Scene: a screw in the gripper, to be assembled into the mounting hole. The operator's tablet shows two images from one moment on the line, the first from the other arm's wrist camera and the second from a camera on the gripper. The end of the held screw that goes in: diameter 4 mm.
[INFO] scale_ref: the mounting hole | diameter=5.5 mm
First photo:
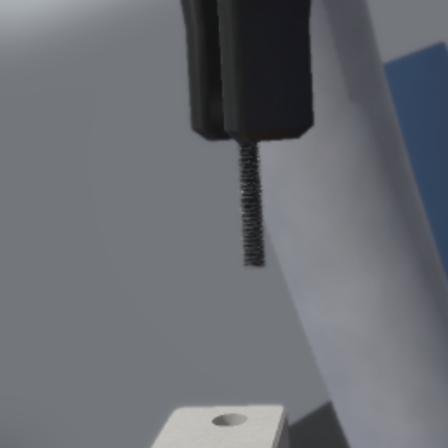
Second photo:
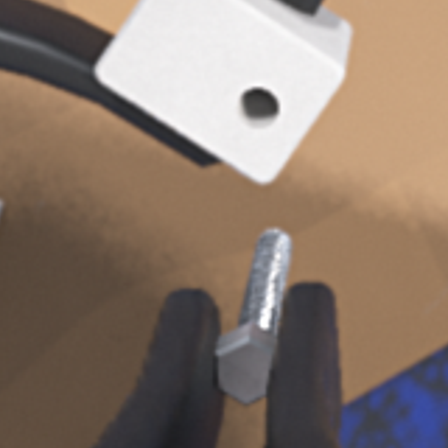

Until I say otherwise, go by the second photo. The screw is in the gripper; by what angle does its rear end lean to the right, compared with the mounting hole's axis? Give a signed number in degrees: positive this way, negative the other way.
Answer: 1
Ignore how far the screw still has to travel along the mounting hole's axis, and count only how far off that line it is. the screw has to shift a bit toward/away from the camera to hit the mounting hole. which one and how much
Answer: toward, 6.1 mm
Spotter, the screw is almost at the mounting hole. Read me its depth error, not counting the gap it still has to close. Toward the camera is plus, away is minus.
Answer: -6.1 mm
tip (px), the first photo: [254, 266]
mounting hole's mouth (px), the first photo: [229, 419]
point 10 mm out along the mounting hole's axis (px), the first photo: [226, 357]
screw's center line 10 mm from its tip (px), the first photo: [251, 204]
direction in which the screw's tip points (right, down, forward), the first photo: [0.04, 1.00, 0.08]
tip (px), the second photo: [274, 245]
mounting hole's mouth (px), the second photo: [258, 108]
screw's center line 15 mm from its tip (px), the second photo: [260, 311]
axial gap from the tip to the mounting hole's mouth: 22.5 mm
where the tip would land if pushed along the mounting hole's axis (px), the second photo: [293, 167]
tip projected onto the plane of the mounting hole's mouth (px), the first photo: [261, 401]
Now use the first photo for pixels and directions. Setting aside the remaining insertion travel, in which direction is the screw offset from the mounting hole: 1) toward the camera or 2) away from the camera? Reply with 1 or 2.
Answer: 2
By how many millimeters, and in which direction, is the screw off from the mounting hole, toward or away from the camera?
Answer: 7.2 mm away from the camera
